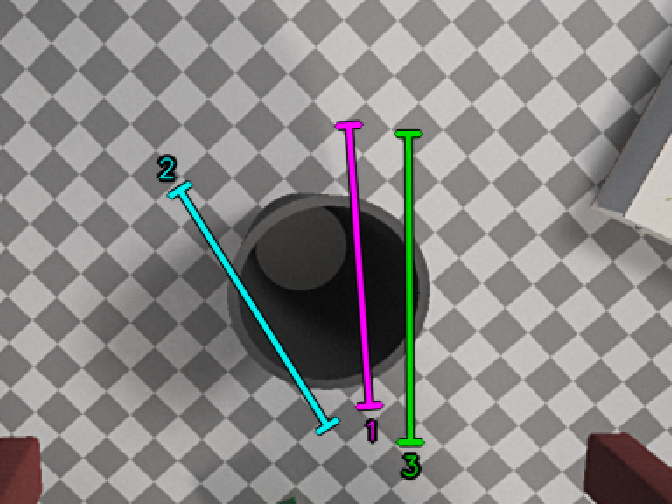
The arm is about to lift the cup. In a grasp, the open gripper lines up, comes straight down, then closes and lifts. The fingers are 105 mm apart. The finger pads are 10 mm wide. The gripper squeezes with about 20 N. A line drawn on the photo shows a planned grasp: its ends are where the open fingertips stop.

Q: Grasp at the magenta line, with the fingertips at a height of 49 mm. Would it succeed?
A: Yes
